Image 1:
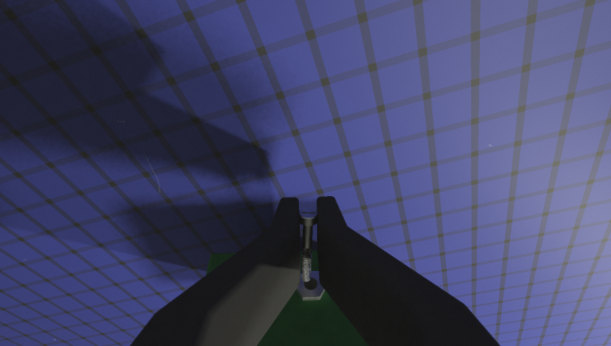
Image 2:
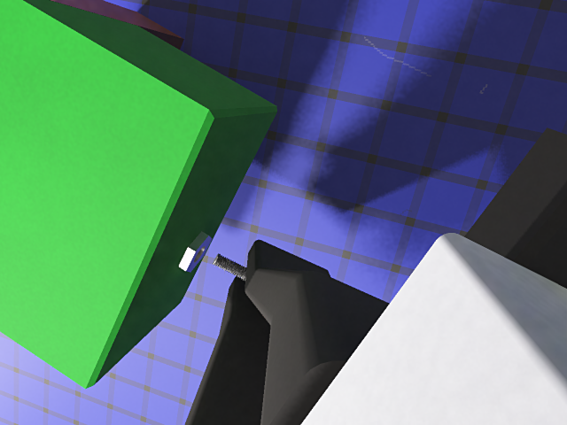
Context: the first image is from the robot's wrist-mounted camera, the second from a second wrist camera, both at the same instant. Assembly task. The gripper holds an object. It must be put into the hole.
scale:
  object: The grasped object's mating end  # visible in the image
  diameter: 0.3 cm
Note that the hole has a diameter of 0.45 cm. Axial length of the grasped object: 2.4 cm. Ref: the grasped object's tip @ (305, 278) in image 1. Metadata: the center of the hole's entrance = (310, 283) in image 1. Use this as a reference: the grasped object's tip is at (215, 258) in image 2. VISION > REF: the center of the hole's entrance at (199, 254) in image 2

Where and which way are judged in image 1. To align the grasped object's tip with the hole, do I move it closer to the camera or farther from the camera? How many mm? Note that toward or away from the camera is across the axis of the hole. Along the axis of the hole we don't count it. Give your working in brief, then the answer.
Image 1: leading end at (305, 278), hole at (310, 283)
Image 2: leading end at (215, 258), hole at (199, 254)
Let g be the gap along the axis, d the offset away from image 1's camera, and s the offset to the right in image 1
s ≈ -1.5 mm
In image 1 it looks 1.5 mm out along the axis: 0.52 g + 0.86 d + 0.01 s = 1.5
In image 2 it looks 3.5 mm out along the axis: 0.98 g + 0.17 d + 0.1 s = 3.5
Solving: g = 3.8 mm, d = -0.5 mm
Answer: 0.5 mm farther

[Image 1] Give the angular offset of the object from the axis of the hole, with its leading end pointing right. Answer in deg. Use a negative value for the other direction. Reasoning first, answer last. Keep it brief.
Leading end at (305, 278)
20 mm back along its center line: (307, 225)
If it were straight, that would be at (304, 238)
The difference has a component of 4.0 px right
At about 3.55 px/mm, that's 4.0 / 3.55 = 1.1 mm
Its tail end leans asin(1.1 / 20) = 3° that way, so its leading end points left
Answer: -3

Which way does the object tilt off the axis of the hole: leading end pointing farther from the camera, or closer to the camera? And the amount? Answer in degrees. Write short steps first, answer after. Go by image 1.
If it were straight, the object would be seen about 32° from end-on
It's seen about 48° from end-on
Its tail end leans 48 - 32 = 16° farther from the camera, so its leading end points closer to the camera
Answer: 16 degrees closer
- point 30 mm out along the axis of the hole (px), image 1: (309, 221)
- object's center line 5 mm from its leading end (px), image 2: (234, 268)
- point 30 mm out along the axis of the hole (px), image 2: (312, 324)
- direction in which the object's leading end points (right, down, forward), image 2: [-0.86, -0.47, -0.19]
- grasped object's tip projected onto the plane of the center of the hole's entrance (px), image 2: (201, 249)
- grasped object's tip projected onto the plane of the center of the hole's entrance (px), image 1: (306, 285)

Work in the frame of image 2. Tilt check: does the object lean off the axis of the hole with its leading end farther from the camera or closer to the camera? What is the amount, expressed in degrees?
15 degrees closer

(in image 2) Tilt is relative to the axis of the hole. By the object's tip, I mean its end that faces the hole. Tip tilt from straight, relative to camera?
15° toward the camera.

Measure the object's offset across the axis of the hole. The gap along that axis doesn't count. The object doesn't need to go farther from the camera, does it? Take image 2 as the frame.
Yes, it does.

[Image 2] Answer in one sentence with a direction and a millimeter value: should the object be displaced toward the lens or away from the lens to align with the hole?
It should be displaced 1.2 mm away from the lens.

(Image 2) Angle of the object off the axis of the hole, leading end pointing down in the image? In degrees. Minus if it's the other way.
5
